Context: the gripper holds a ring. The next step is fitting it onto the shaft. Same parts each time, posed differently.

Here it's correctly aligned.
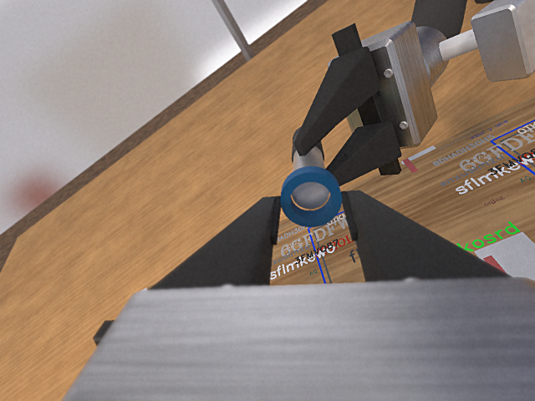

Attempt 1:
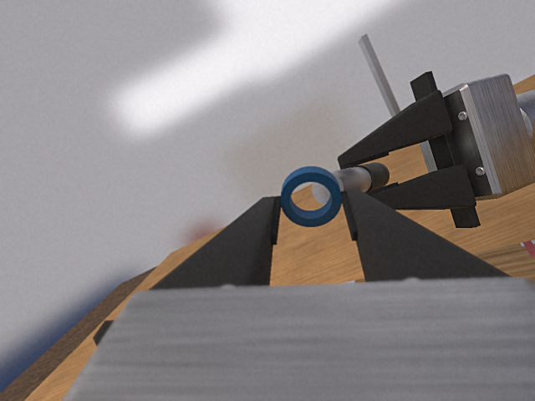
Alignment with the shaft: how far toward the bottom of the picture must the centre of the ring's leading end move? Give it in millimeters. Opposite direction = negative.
0
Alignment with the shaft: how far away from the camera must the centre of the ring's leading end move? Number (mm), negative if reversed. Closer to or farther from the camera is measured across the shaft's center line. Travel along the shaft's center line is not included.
0

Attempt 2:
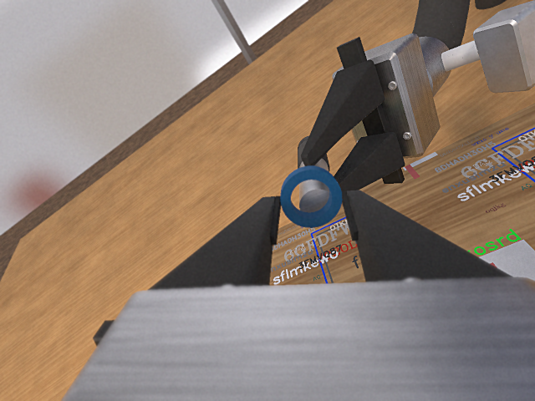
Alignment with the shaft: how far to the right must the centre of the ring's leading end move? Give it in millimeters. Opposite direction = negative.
3
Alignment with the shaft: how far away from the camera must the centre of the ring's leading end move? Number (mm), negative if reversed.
7

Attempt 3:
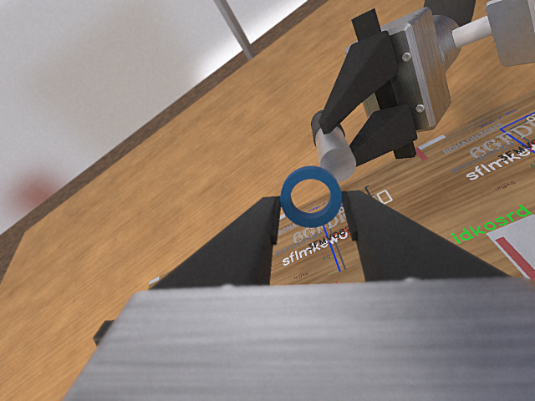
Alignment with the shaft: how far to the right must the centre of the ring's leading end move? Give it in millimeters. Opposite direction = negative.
14
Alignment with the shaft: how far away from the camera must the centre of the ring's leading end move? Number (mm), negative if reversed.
-6

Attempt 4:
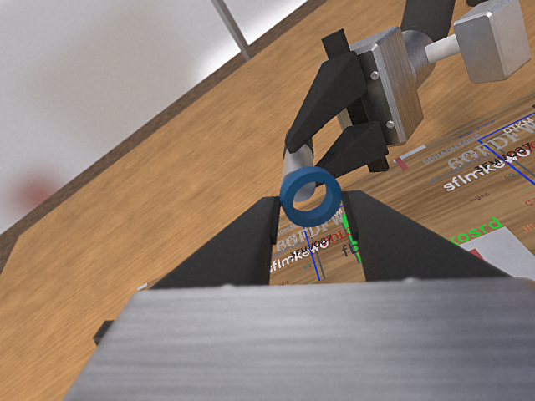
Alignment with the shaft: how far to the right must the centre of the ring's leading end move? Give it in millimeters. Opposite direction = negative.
-4
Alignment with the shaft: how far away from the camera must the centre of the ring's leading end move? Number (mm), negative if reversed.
2

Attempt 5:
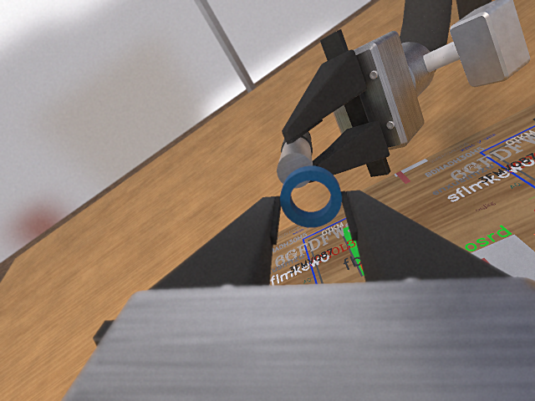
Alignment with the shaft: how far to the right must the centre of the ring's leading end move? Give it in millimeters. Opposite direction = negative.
-7
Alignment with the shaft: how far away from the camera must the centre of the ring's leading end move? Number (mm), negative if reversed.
-8

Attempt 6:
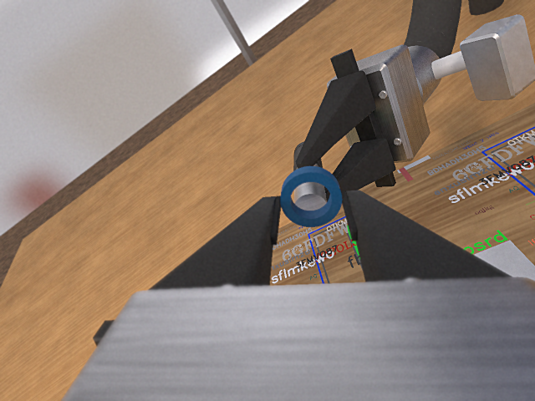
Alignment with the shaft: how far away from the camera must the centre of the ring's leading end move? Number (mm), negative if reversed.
13
